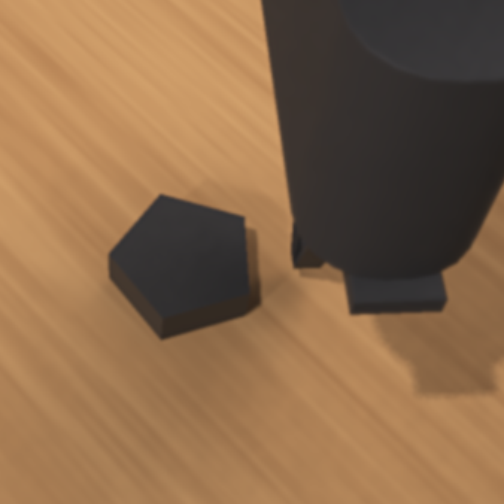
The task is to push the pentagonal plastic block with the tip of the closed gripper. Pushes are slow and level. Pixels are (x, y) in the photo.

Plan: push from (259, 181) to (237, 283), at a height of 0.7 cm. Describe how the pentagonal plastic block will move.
It slides, and turns clockwise by about 45° (seen from above).
